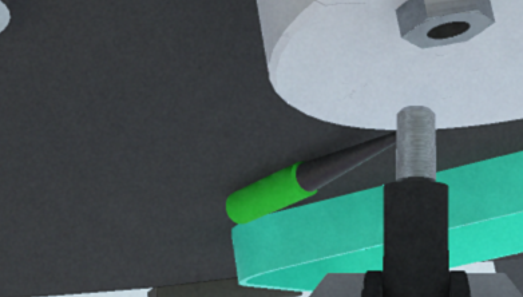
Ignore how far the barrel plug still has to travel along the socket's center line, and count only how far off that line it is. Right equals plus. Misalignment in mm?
-6.7 mm
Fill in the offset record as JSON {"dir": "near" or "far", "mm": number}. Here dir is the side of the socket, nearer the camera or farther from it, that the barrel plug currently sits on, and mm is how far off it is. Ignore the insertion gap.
{"dir": "far", "mm": 6.8}
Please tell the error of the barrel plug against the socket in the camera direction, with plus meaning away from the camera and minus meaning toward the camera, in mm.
+6.8 mm
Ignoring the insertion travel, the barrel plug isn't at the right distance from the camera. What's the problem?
It's too far from the camera.
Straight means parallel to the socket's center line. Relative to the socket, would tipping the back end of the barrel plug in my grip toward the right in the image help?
Yes
